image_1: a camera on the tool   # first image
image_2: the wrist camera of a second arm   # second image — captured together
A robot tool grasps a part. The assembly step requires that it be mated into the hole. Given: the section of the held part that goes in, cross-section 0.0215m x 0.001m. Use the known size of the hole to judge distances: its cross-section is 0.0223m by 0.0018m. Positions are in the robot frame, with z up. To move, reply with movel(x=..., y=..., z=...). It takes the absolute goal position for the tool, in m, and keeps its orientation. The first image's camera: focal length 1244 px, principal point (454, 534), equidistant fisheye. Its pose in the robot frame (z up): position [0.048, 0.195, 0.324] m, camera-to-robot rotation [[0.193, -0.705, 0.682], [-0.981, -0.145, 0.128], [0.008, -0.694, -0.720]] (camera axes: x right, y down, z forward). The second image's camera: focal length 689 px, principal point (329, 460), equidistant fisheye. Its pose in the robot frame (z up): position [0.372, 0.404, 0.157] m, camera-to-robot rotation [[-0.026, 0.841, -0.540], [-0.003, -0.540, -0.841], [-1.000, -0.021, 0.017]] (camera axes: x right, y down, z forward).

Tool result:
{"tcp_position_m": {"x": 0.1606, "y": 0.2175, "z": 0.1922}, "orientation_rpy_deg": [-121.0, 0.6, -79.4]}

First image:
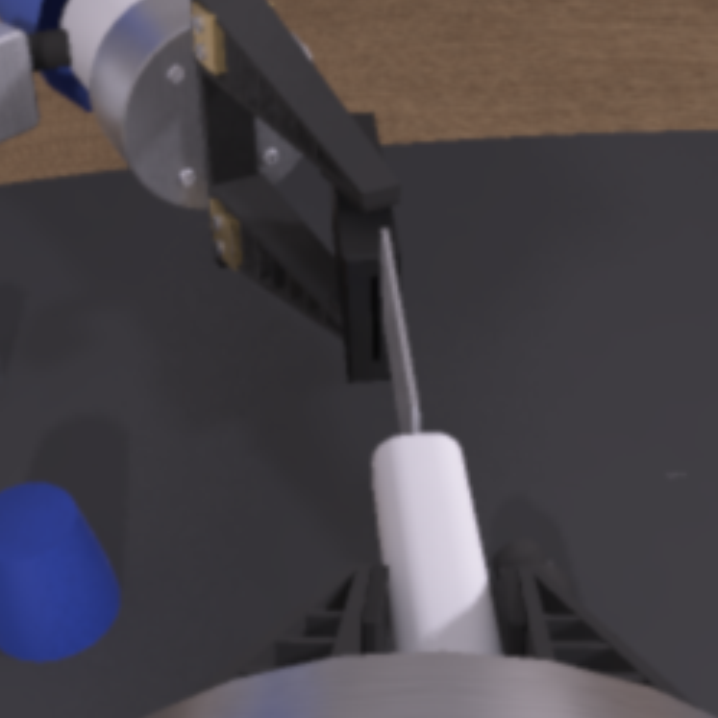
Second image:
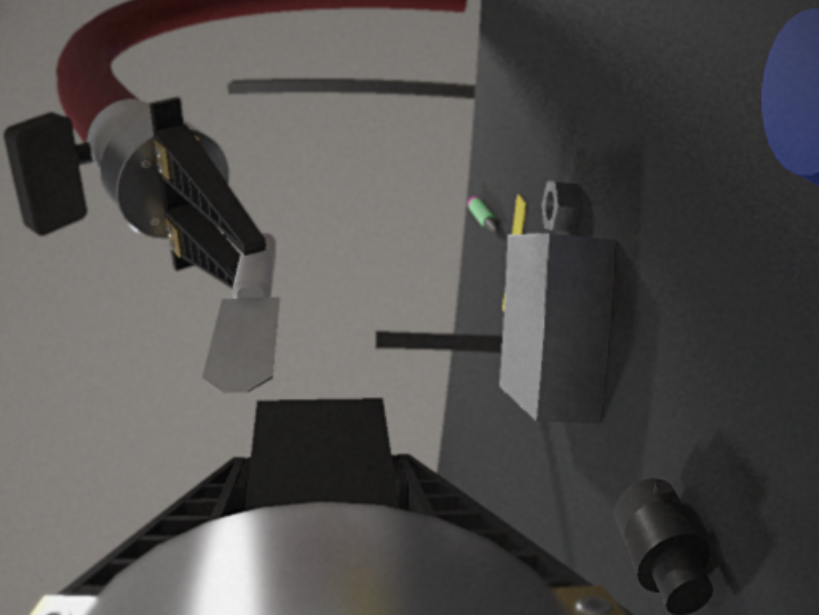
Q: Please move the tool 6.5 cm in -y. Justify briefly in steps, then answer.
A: Now at {"x": 0.1606, "y": 0.2175, "z": 0.1922}
Move by {"x": 0.0000, "y": -0.0650, "z": 0.0000}
x: 0.1606 + 0.0000 = 0.1606
y: 0.2175 - 0.0650 = 0.1525
z: 0.1922 + 0.0000 = 0.1922
So: movel(x=0.1606, y=0.1525, z=0.1922)
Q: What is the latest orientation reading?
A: [-121.0, 0.6, -79.4]
